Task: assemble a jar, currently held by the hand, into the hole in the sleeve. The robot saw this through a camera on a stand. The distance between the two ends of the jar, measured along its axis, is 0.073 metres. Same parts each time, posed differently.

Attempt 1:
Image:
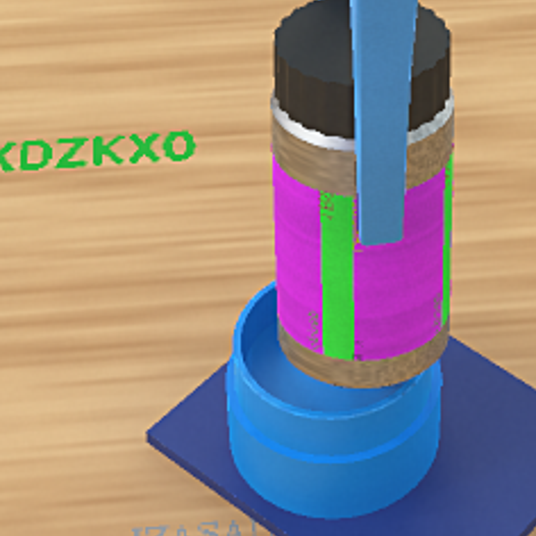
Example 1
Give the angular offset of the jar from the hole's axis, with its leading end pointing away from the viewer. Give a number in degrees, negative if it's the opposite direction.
-9.3
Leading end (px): [363, 338]

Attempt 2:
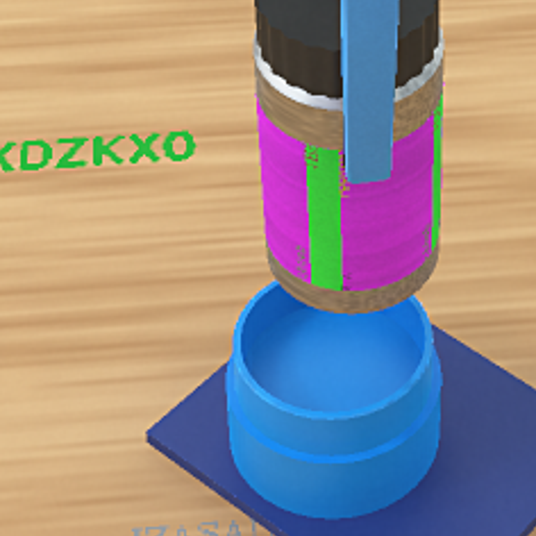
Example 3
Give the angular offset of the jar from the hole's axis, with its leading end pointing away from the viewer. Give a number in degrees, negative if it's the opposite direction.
2.5
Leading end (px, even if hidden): [353, 252]

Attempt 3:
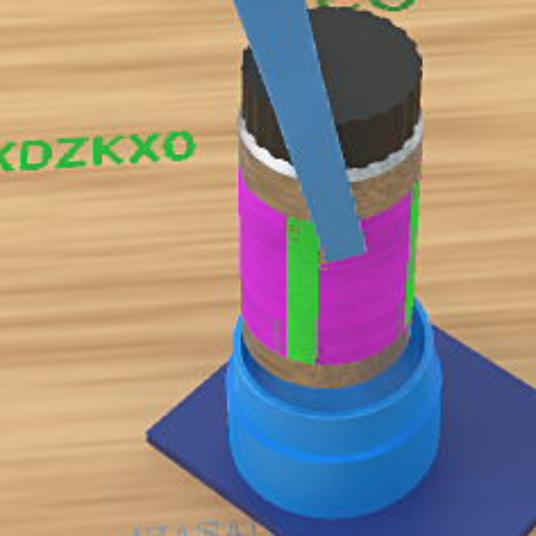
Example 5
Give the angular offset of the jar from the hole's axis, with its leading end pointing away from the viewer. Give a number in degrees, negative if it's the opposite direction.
-0.9
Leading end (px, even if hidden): [326, 328]

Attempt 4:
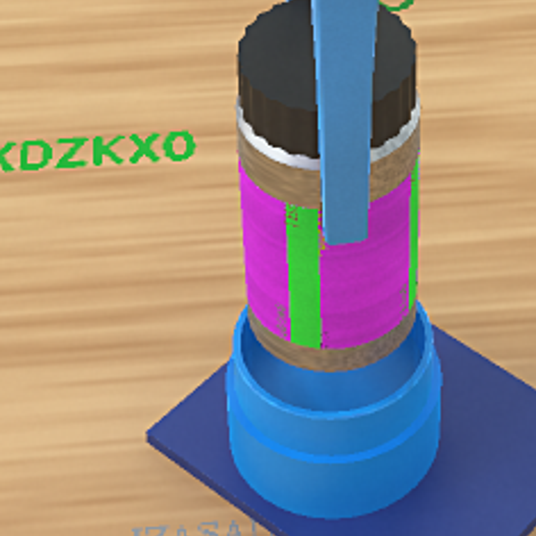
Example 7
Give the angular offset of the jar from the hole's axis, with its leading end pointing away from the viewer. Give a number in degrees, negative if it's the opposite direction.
0.0
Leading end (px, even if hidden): [332, 312]

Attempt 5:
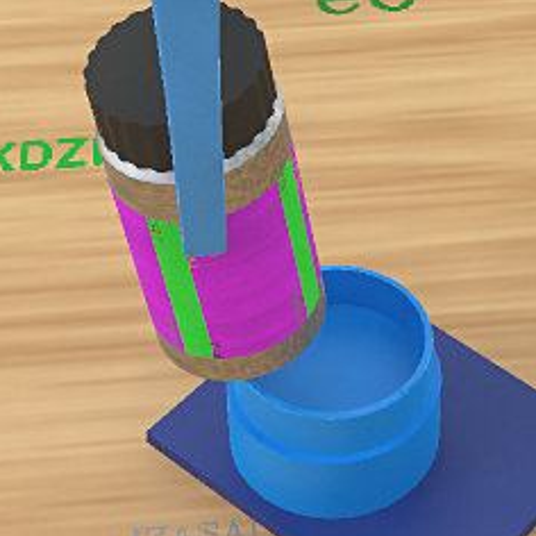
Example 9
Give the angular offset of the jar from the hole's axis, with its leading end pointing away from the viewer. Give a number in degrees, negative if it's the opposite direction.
1.1
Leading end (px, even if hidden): [242, 317]

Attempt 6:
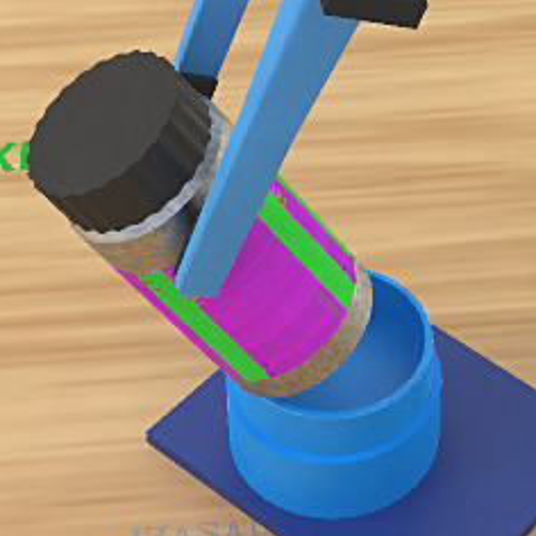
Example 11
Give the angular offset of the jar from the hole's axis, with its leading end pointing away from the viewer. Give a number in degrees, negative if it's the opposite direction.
3.0
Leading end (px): [303, 327]
